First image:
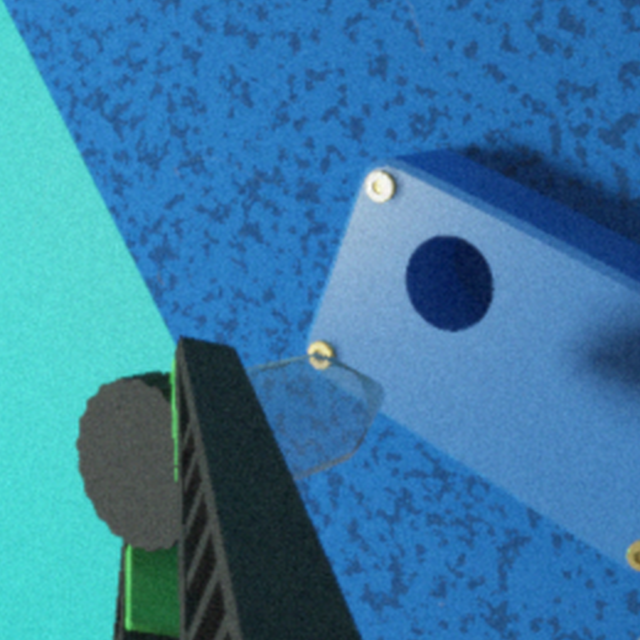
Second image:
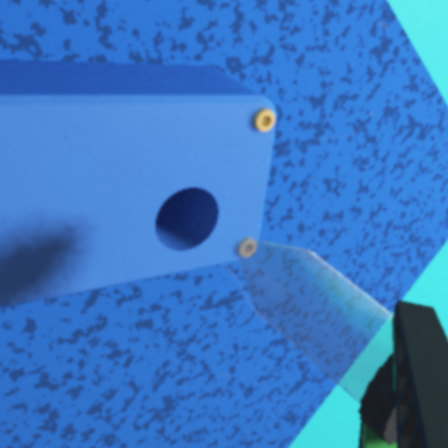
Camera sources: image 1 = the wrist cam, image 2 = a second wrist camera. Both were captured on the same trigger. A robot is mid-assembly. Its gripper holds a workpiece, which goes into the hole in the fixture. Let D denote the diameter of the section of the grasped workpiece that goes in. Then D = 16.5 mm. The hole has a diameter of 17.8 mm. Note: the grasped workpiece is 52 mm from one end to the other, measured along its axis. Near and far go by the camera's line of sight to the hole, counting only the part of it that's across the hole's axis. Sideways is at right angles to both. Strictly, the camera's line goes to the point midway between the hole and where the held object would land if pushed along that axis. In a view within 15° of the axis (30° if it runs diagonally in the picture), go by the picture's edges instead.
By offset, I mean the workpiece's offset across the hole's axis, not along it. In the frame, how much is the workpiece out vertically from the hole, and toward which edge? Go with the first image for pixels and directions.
10 mm, toward the bottom edge
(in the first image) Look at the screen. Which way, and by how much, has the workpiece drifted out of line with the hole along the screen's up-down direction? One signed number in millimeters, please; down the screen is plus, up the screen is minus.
+10 mm
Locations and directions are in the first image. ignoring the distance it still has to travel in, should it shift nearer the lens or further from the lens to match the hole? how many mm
nearer the lens, 5 mm
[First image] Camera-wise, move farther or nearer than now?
Nearer
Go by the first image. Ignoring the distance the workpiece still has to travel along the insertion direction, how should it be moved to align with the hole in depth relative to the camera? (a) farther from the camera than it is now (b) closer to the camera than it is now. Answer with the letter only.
b
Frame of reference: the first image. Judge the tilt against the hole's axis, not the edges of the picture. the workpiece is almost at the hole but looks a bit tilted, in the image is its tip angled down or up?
its tip is angled down.
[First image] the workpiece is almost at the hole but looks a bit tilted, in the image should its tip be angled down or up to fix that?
its tip should be angled up.
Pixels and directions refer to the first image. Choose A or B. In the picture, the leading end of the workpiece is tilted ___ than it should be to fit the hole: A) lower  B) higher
A
